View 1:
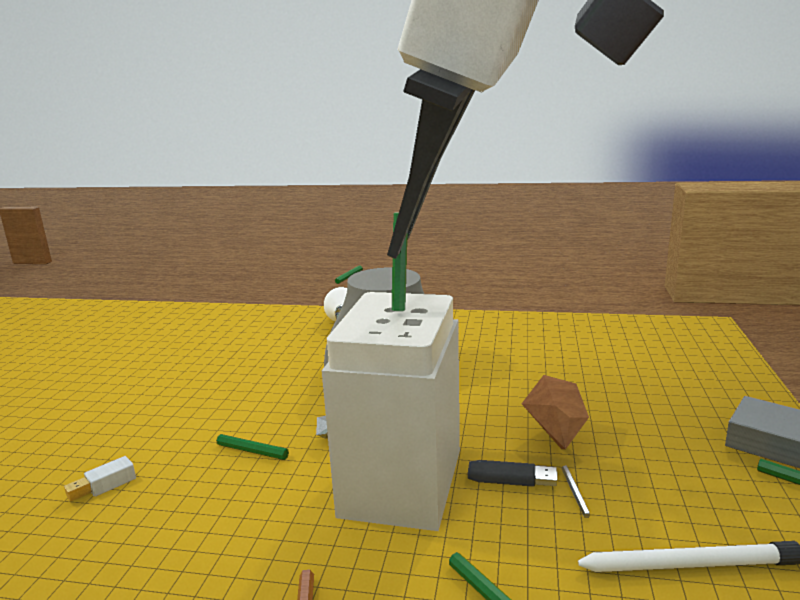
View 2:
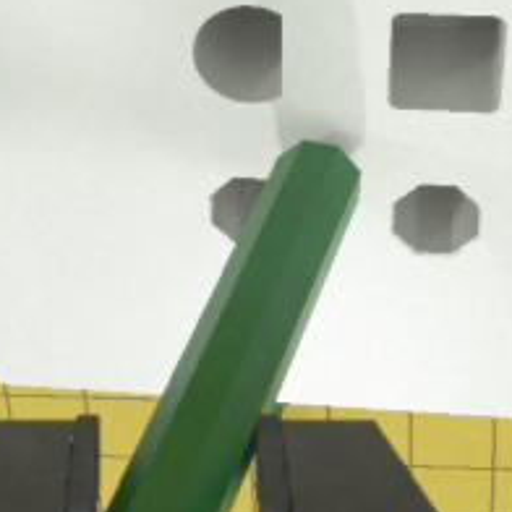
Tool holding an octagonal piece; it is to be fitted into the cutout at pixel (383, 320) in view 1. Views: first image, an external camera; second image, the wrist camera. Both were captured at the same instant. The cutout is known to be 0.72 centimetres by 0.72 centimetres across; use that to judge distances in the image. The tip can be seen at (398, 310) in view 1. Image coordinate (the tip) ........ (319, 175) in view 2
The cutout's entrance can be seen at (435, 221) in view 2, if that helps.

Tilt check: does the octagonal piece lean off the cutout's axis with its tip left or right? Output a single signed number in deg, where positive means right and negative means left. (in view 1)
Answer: -4
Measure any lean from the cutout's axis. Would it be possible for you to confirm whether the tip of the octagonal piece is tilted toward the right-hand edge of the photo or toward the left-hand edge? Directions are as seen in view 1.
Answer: It is tilted toward the left-hand edge.
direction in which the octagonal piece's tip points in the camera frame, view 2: [0.30, -0.56, 0.77]
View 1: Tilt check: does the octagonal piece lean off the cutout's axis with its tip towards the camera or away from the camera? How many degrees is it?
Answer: towards, 10°
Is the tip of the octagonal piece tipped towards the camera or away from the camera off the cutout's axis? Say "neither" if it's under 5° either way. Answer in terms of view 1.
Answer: towards
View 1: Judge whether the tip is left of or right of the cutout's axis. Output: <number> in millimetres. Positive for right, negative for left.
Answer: +8.2
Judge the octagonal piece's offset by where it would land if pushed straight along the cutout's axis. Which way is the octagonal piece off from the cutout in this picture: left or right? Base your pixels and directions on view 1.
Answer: right
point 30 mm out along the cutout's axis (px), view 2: (428, 472)
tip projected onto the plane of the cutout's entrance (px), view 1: (398, 314)
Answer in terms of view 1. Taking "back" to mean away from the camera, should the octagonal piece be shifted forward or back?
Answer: forward
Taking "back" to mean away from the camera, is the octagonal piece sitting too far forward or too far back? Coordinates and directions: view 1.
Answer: too far back
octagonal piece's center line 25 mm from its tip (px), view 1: (399, 263)
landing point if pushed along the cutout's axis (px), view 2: (321, 159)
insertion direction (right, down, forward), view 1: [0.04, 0.94, 0.34]
